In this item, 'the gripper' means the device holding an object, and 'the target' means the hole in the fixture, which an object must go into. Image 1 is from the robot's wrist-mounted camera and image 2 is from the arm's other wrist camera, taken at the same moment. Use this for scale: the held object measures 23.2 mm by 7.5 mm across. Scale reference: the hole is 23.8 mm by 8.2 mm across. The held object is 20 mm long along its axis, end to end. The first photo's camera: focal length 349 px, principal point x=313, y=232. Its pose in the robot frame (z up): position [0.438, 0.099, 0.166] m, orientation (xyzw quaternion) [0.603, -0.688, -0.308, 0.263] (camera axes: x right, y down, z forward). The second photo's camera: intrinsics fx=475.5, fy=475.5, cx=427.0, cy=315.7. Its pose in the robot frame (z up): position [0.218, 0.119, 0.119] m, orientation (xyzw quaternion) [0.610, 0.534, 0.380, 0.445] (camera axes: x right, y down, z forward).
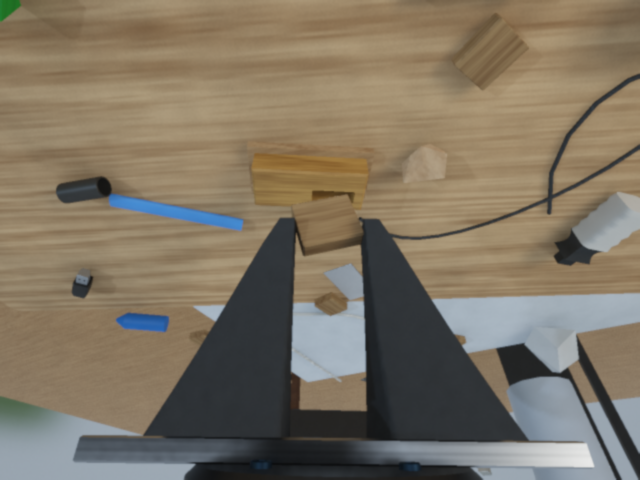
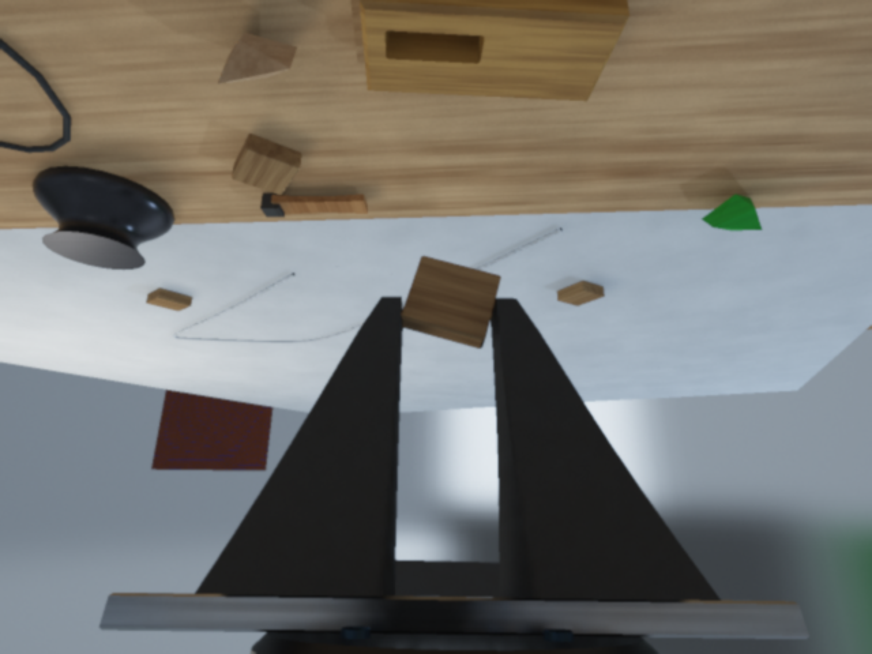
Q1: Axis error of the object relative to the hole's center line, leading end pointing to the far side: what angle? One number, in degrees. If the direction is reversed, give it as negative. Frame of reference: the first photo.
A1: -7
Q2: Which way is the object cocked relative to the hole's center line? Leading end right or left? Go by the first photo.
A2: left
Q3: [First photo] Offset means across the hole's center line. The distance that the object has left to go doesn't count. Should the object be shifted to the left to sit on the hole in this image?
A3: No
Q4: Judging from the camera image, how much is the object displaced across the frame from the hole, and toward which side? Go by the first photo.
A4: 6.6 mm toward the left
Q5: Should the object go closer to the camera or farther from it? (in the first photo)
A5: Farther
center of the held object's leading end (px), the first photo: x=319, y=204
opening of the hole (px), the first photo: x=332, y=196
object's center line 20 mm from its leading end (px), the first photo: x=333, y=244
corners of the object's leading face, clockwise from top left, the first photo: x=292, y=204, x=345, y=194, x=344, y=204, x=292, y=214
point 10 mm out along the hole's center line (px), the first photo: x=333, y=209
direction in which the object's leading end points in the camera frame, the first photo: [-0.26, -0.79, 0.56]
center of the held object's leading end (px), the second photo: x=460, y=270
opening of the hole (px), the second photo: x=434, y=47
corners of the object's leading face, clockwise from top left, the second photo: x=423, y=255, x=499, y=275, x=496, y=285, x=423, y=266
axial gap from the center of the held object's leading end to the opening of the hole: 43.8 mm
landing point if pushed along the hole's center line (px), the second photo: x=459, y=142
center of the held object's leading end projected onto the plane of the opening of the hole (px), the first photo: x=319, y=142
